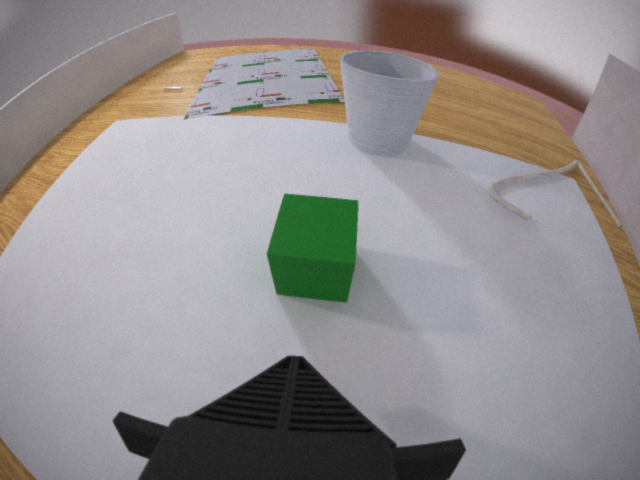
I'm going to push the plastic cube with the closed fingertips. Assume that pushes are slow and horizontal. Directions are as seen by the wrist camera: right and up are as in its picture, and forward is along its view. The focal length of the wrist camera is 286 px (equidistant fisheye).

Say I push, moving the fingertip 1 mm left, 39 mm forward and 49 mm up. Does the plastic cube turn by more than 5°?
Yes

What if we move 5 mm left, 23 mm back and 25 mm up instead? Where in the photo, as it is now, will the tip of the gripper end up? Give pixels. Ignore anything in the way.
[275, 326]

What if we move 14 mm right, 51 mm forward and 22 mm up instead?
[324, 295]

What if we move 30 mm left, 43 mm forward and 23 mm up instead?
[250, 294]

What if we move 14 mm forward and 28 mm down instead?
[299, 398]

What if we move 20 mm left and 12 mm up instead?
[250, 336]
